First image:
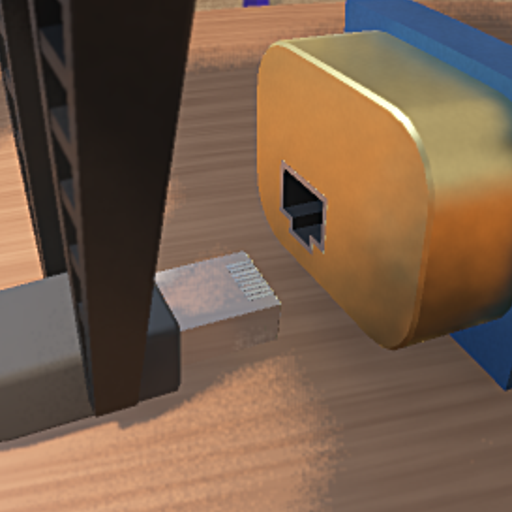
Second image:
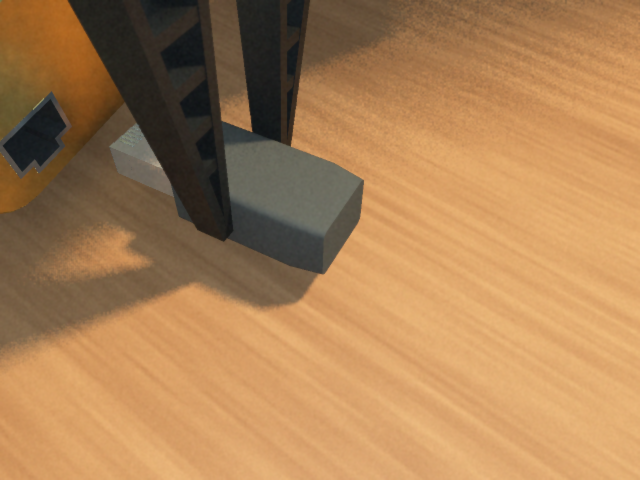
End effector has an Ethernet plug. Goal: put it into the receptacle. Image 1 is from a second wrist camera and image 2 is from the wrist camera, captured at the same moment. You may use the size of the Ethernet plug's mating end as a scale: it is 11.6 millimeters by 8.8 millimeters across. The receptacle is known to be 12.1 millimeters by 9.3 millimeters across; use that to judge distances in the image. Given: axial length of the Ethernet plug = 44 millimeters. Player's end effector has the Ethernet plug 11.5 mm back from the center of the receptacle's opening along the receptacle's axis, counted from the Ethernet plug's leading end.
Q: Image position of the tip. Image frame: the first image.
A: [261, 294]
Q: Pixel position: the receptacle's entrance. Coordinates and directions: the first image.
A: [302, 205]
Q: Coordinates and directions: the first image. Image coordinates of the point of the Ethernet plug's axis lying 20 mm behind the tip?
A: [124, 330]
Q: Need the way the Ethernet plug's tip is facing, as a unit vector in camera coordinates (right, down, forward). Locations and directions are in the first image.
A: [0.93, -0.28, 0.24]
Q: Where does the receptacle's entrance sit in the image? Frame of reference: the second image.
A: [36, 135]
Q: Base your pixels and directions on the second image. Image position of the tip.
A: [133, 141]
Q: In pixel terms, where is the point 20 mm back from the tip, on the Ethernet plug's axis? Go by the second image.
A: [221, 177]
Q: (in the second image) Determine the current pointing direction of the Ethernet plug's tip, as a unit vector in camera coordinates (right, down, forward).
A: [-0.88, -0.37, 0.29]
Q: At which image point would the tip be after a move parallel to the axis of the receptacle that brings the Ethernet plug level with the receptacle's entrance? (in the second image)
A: [86, 122]
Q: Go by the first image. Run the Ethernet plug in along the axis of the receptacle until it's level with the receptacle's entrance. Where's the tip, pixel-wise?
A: [333, 275]
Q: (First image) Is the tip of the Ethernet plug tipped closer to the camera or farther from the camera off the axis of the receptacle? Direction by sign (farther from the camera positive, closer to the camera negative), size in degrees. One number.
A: 0
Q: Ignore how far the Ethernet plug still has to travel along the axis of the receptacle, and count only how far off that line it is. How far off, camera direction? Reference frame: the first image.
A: 5 mm too close to the camera.
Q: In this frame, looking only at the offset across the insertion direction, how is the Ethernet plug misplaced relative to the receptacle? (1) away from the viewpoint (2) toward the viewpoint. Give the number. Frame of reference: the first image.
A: 2
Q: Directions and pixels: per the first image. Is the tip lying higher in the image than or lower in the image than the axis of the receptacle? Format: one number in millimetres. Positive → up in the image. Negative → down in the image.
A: -11
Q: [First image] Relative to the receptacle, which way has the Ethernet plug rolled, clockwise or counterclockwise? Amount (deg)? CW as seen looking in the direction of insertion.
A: 8 degrees clockwise
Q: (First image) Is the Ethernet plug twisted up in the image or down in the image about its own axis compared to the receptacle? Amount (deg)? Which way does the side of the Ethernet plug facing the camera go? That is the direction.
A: 8 degrees down
